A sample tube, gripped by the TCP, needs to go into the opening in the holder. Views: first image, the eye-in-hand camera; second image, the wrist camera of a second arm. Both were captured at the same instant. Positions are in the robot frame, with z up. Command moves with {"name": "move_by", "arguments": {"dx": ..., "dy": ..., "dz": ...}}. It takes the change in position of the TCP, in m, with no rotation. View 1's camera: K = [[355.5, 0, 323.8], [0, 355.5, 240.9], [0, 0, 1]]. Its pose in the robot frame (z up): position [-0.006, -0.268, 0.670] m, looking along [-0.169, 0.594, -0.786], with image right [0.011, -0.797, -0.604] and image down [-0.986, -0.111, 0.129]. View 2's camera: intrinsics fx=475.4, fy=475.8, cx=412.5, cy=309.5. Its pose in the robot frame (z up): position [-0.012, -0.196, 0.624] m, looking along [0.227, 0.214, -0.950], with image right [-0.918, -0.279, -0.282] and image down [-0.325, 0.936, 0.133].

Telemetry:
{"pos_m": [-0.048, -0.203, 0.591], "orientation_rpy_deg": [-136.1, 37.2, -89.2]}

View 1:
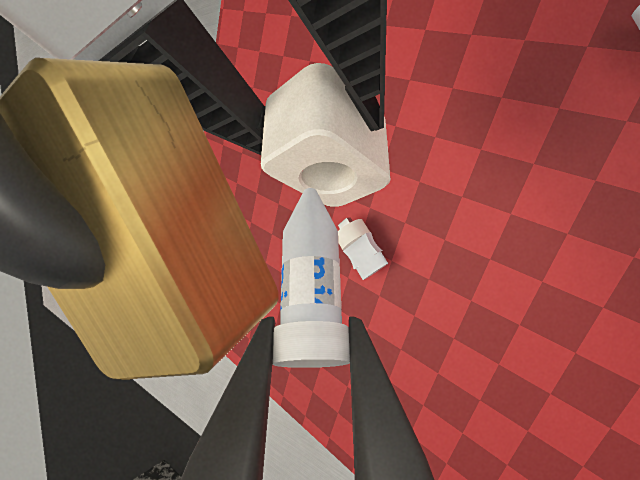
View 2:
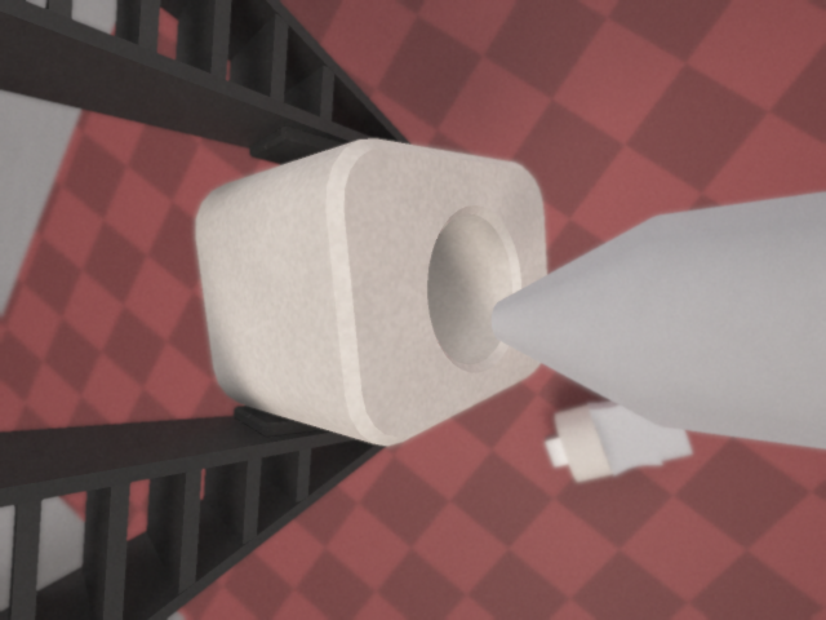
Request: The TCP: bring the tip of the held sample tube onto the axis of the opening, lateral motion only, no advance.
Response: {"name": "move_by", "arguments": {"dx": -0.001, "dy": -0.004, "dz": -0.006}}
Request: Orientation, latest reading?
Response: [-136.1, 37.2, -89.2]
